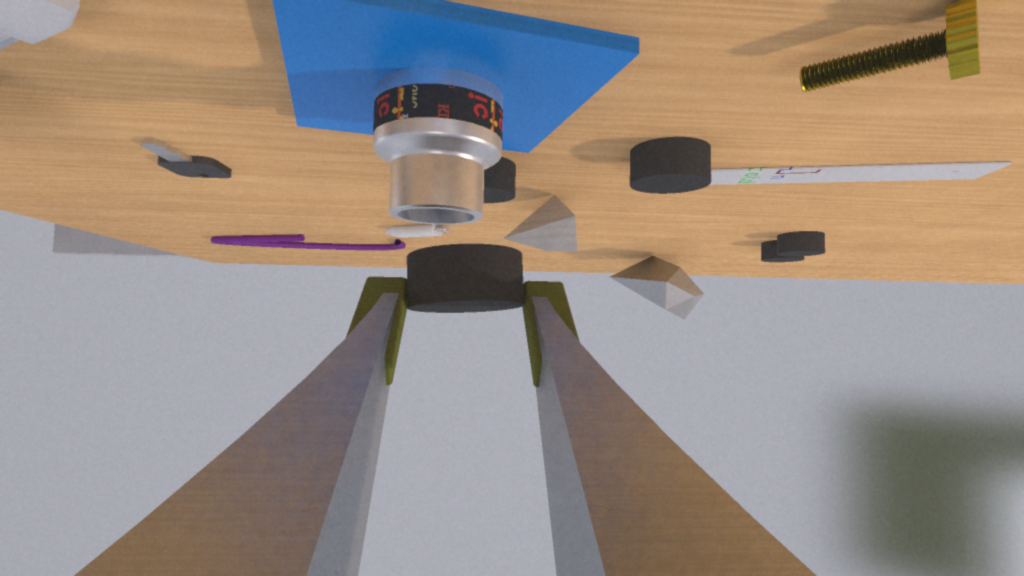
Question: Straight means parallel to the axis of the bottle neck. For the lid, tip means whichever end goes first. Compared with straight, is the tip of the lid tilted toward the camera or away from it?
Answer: The tip is tilted 4° away from the camera.

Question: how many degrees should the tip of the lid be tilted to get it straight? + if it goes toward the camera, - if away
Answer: +4°

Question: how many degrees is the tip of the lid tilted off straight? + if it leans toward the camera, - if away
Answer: -4°

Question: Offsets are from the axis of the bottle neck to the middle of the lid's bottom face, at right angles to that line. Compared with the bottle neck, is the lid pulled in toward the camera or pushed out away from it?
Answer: Pulled in

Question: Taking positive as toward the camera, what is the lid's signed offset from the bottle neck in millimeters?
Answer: +11 mm

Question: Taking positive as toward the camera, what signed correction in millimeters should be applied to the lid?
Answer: -11 mm

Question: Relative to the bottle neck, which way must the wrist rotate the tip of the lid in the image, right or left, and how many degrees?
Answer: Right, 3 degrees

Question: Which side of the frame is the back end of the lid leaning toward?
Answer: Right

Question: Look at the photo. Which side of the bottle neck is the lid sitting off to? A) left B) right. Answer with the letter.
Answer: B

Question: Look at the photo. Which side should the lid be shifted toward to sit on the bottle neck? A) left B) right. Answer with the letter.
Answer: A
